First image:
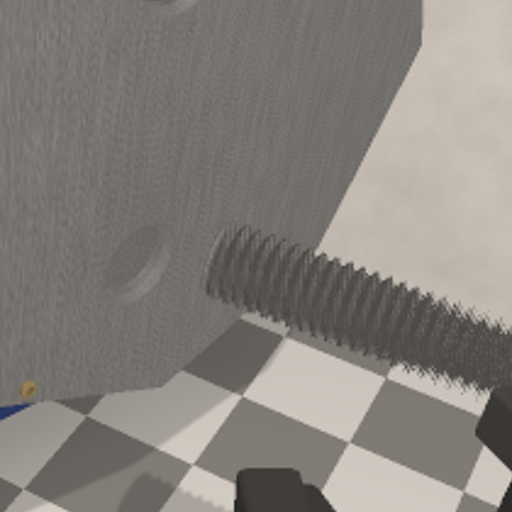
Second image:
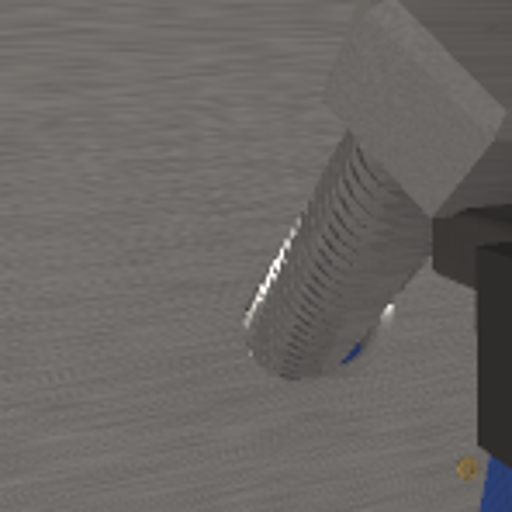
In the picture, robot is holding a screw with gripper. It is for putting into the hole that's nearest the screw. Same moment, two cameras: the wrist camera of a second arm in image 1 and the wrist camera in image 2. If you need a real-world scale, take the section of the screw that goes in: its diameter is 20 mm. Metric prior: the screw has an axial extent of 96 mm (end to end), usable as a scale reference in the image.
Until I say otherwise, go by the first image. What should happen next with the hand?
Swing the screw's back end 14.6° down in the image and 15.5° towards the camera, pivoting on its tip. Shift the screw 0.0129 m down in the image and 0.0127 m away from the camera. Then slide it straight in.
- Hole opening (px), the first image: [138, 264]
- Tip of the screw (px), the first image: [217, 257]
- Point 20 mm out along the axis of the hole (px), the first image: [191, 303]
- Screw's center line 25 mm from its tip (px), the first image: [315, 293]
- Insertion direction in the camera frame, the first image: [-0.65, -0.53, 0.54]
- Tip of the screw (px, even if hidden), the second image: [295, 329]
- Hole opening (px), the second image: [338, 315]
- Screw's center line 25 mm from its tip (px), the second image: [336, 273]
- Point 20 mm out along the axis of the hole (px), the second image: [375, 314]
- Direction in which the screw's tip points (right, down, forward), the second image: [-0.35, 0.57, 0.75]
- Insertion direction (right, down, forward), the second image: [-0.42, 0.24, 0.87]
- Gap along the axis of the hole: 0.0256 m
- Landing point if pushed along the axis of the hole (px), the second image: [255, 328]
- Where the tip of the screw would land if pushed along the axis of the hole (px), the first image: [145, 207]
